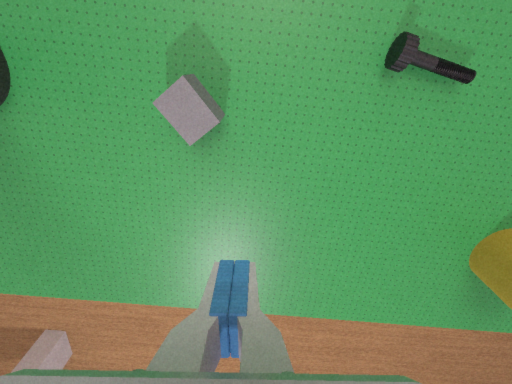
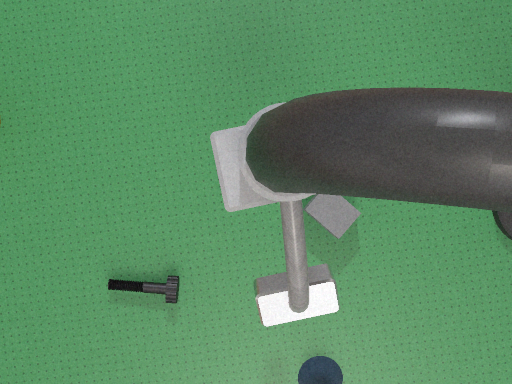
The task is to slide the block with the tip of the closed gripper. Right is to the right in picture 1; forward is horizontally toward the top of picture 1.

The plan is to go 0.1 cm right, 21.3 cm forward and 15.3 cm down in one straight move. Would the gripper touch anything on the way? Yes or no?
Yes
